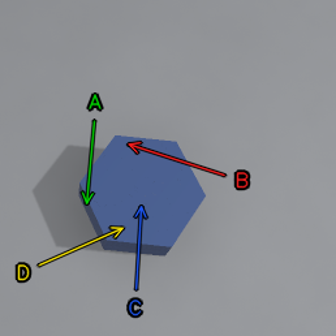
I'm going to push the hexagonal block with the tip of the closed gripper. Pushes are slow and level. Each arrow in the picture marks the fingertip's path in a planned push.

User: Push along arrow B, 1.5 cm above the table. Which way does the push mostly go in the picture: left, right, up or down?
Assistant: left

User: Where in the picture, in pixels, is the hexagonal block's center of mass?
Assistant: (140, 195)

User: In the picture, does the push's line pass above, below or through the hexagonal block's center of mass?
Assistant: Above it

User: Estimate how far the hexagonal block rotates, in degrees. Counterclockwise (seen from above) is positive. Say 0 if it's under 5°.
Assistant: 41
